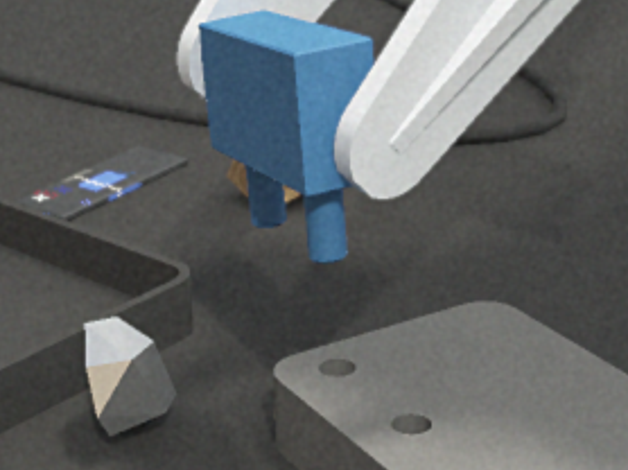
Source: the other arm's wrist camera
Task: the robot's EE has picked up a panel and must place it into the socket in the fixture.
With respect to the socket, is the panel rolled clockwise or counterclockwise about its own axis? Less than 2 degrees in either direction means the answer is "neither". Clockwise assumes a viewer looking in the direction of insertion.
Clockwise

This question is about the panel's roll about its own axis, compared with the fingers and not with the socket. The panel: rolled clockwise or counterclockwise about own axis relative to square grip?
Clockwise

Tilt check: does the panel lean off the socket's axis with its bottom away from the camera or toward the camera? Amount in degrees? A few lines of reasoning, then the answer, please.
If it were straight, the panel would be seen about 67° from end-on
It's seen about 72° from end-on
Its top leans 72 - 67 = 5° away from the camera, so its bottom points toward the camera
Final answer: Toward, 5 degrees

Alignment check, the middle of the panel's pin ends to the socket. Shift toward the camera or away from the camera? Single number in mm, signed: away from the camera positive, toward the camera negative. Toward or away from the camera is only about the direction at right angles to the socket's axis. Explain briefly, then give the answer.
Bottom at (297, 240), socket at (372, 394)
Gap along the axis ≈ 31.4 mm
Pushed straight in, it lands at (299, 393)
Its miss has a component of 2.5 px away from the camera
Scale that way ≈ 2.57 px/mm
Offset = 2.5 / 2.57 = 1.0 mm
Final answer: -1.0

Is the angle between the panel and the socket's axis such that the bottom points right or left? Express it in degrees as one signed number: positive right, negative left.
4

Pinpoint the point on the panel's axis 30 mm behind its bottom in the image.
(282, 69)

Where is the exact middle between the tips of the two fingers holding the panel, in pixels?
(270, 135)

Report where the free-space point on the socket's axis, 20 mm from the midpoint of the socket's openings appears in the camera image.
(374, 299)

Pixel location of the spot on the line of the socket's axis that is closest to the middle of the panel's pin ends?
(375, 241)
